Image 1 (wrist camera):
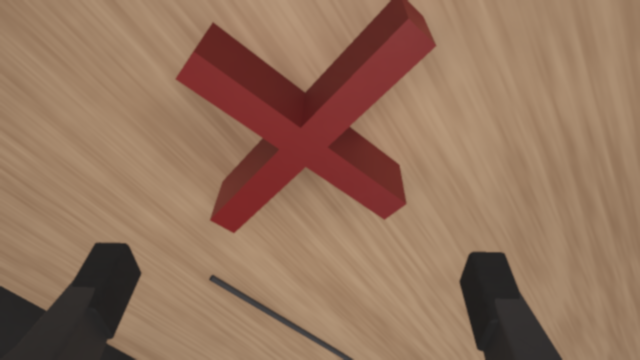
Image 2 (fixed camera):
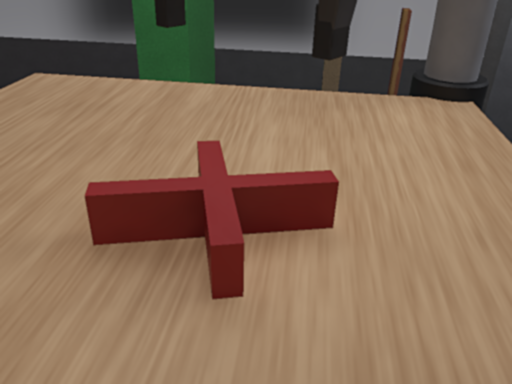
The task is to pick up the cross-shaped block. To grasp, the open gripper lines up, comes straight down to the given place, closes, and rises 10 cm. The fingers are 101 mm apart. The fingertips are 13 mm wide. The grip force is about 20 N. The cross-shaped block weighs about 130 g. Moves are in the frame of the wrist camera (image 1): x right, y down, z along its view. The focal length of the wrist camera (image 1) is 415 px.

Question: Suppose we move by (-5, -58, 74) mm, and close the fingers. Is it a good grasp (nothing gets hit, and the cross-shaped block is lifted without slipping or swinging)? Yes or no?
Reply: Yes
